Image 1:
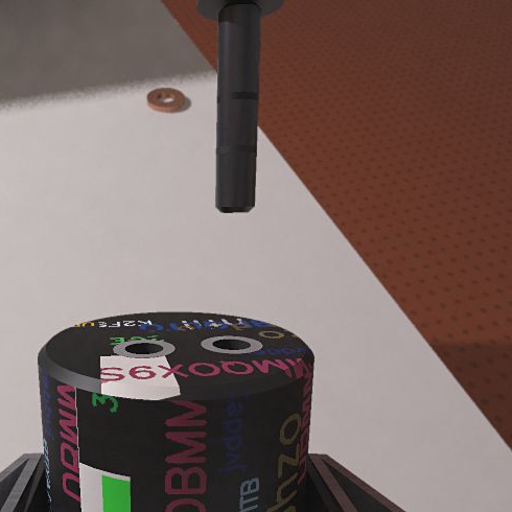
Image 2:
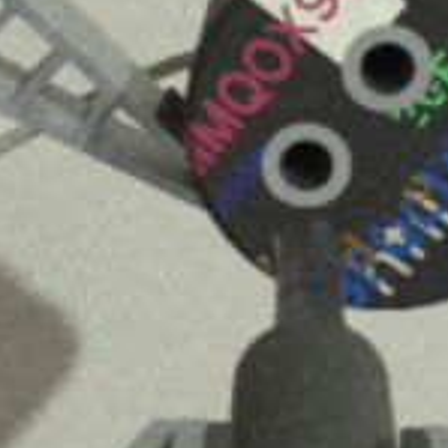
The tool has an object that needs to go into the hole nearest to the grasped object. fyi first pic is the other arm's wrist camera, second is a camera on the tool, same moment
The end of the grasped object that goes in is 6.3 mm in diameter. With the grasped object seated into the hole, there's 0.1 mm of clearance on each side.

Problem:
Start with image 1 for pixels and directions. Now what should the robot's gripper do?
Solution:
It's lined up and straight, so guide it straight in.
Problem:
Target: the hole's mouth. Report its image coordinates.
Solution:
(231, 344)
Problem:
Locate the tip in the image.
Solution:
(234, 212)
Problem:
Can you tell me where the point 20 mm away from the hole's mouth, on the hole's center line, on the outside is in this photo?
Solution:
(234, 227)
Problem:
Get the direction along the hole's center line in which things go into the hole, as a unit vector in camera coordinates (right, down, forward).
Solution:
[0.02, 0.97, 0.22]
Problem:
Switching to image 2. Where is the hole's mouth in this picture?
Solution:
(306, 165)
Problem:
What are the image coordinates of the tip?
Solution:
(308, 240)
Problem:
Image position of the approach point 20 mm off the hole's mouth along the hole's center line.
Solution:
(307, 232)
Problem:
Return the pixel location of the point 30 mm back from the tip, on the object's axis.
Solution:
(311, 388)
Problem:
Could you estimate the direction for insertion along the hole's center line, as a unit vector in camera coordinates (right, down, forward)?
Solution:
[0.03, -0.26, 0.96]
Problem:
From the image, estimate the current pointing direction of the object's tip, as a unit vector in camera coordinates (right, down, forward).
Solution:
[0.03, -0.26, 0.96]
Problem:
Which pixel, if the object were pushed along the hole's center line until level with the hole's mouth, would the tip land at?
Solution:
(306, 165)
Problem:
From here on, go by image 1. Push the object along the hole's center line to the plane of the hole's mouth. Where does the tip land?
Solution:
(231, 344)
